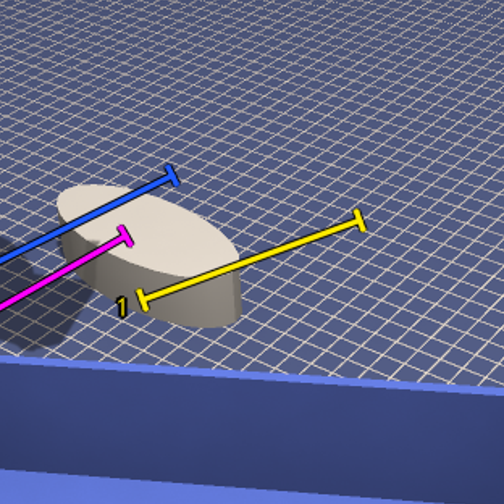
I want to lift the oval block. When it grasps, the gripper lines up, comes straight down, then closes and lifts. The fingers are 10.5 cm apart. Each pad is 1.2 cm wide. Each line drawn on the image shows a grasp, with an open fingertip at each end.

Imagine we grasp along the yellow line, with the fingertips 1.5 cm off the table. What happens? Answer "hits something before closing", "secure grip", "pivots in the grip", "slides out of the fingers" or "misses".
slides out of the fingers
